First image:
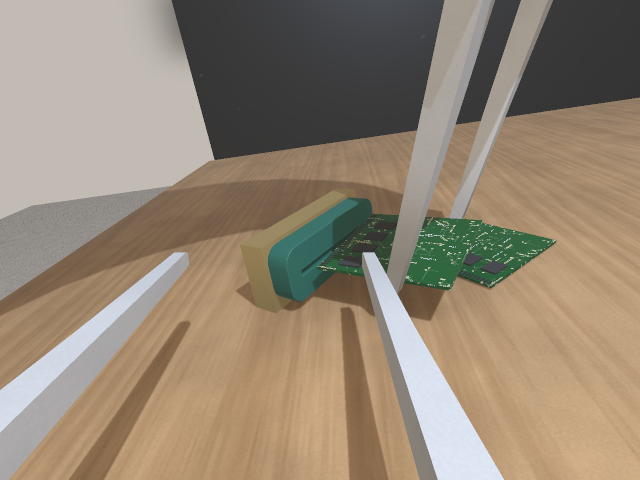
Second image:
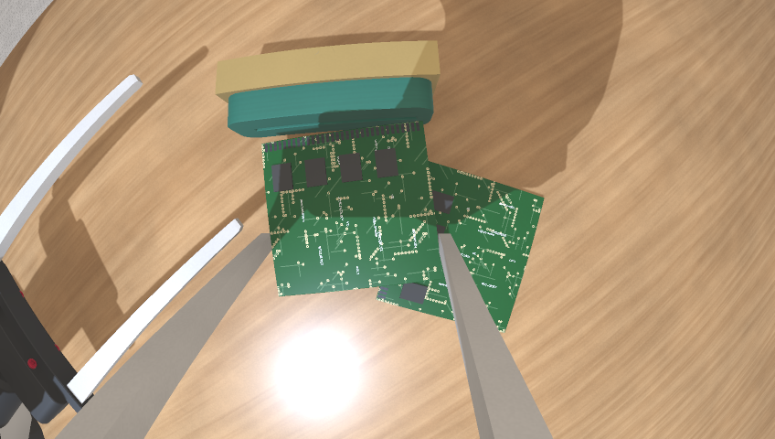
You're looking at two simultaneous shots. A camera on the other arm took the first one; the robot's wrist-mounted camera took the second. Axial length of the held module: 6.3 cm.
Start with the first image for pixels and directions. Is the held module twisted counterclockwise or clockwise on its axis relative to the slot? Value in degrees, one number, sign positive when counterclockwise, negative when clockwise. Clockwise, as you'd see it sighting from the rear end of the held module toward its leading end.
1
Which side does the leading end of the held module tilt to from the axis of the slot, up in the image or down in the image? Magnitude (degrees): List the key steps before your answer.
Leading end at [348, 238]
50 mm back along its center line: [440, 247]
If it were straight, that would be at [438, 250]
The difference has a component of 3.6 px up in the image
At about 2.1 px/mm, that's 3.6 / 2.1 = 1.7 mm
Its rear end leans asin(1.7 / 50) = 2° that way, so its leading end points down in the image
=> down, 2 degrees
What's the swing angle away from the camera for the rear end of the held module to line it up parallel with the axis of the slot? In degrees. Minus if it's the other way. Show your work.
If it were straight, the held module would be seen about 59° from end-on
It's seen about 62° from end-on
Its rear end leans 62 - 59 = 3° away from the camera, so its leading end points towards the camera
=> -3
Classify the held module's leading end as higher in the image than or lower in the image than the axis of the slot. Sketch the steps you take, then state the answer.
Leading end at [348, 238], slot at [339, 244]
Gap along the axis ≈ 4.6 mm
Pushed straight in, it lands at [341, 237]
Its miss has a component of 7.3 px up in the image
Scale that way ≈ 1.79 px/mm
Offset = 7.3 / 1.79 = 4.1 mm
=> higher
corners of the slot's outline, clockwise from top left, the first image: [301, 270], [368, 219], [368, 223], [302, 276]
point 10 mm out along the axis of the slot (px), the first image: [354, 246]
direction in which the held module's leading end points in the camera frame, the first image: [-0.84, -0.09, 0.53]
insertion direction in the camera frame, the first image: [-0.81, -0.12, 0.58]
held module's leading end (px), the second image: [340, 131]
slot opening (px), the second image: [334, 122]
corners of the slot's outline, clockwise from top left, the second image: [254, 129], [416, 116], [416, 118], [257, 130]
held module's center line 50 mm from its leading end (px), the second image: [354, 256]
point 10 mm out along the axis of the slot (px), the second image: [334, 146]
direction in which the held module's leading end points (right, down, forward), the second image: [-0.12, -0.99, 0.00]
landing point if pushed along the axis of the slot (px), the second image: [339, 120]
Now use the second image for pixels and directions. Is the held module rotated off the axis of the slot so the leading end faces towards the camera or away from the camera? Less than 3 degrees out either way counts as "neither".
neither
